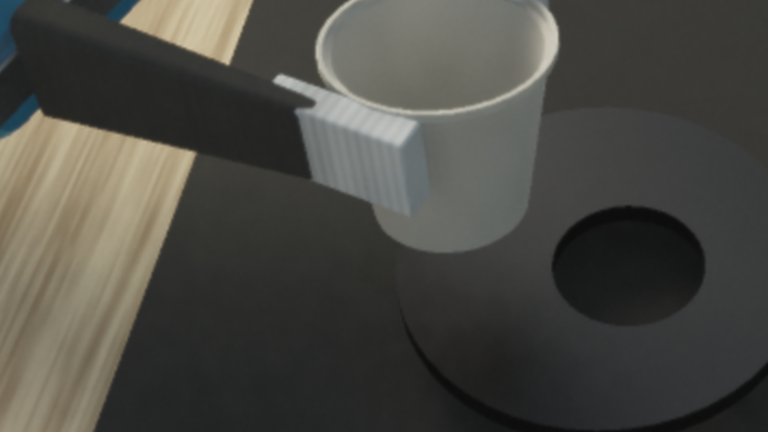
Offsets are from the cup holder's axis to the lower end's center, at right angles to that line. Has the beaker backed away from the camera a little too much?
No
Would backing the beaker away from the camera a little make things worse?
No
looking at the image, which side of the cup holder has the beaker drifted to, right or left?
left
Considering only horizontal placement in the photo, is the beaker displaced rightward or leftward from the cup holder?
It's displaced leftward.
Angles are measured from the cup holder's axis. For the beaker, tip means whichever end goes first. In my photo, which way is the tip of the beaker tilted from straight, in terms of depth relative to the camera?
Toward the camera
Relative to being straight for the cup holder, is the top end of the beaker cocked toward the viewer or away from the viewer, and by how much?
Away from the viewer, 9°
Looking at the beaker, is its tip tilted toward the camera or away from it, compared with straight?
toward
